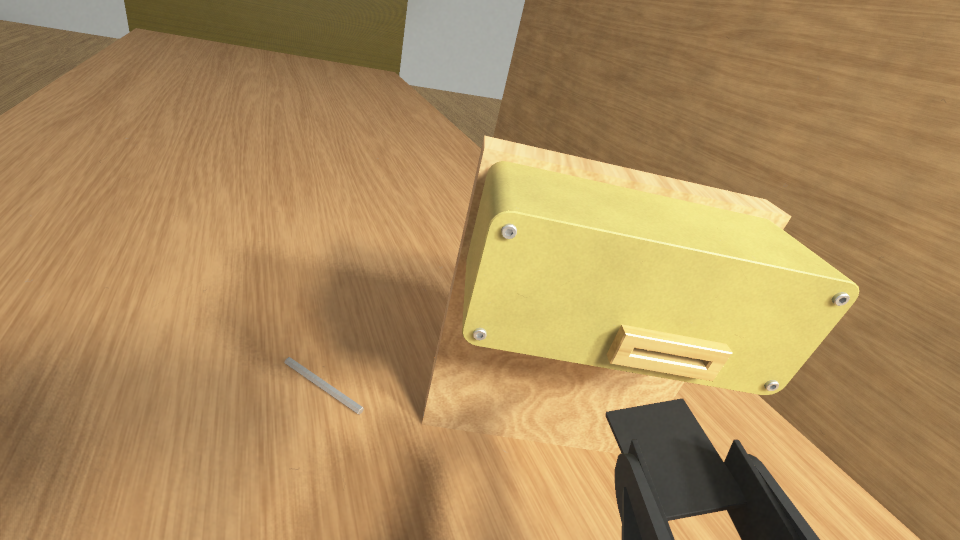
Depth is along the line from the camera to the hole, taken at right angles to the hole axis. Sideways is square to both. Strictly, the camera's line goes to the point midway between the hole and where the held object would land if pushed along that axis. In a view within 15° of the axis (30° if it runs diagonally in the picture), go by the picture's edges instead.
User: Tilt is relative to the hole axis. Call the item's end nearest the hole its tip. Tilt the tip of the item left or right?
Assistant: Right

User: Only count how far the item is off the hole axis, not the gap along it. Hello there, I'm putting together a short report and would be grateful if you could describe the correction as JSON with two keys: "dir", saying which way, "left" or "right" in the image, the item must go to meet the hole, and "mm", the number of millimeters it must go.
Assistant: {"dir": "right", "mm": 13.1}

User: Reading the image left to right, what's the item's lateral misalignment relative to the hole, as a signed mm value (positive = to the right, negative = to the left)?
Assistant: -13.1 mm

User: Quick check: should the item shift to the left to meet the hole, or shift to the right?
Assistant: It should shift to the right.

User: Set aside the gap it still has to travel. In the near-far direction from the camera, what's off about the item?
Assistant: It's too far from the camera.

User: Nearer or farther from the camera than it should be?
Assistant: farther

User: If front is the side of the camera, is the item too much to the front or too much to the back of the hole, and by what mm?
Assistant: Too much to the back, 8.4 mm.

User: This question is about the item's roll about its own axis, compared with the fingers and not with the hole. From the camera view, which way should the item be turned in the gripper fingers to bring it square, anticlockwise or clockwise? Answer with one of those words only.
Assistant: clockwise

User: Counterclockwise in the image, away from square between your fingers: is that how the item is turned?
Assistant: Yes

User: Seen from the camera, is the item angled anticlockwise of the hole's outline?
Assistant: Yes

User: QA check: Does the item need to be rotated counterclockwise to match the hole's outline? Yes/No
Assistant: No

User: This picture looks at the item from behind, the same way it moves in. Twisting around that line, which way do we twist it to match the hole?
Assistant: Clockwise.

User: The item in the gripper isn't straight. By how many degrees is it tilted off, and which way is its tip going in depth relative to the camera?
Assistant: 5°, tip toward the camera
